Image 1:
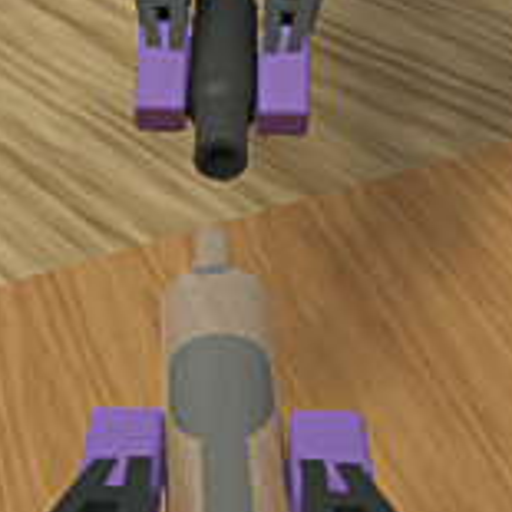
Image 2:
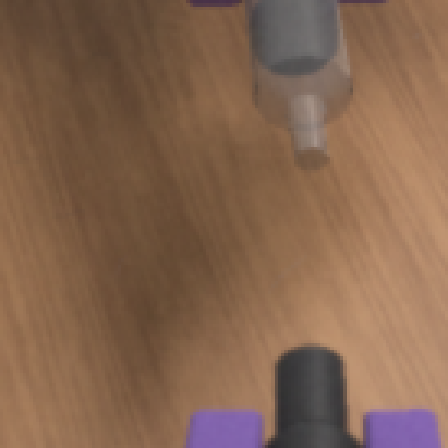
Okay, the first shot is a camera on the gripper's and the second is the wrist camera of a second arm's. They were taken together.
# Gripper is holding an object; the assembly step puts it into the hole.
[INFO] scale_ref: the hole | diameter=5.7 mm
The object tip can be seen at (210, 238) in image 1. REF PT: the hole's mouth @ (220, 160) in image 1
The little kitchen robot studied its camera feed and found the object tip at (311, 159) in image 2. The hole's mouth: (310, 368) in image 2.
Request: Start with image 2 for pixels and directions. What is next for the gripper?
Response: Tilt the object's back end 4° to the right and 3° further from the camera, pivoting on its tip. Move the object 1.2 mm to the left and 9.3 mm further from the camera. Then slide it straight in.
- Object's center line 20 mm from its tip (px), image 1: (217, 344)
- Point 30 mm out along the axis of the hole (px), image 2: (304, 199)
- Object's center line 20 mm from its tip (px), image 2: (299, 62)
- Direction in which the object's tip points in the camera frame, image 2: [0.08, 0.70, -0.71]
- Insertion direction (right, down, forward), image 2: [0.02, 0.67, -0.74]
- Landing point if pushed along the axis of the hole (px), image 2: (318, 316)
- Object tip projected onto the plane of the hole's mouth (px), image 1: (214, 113)
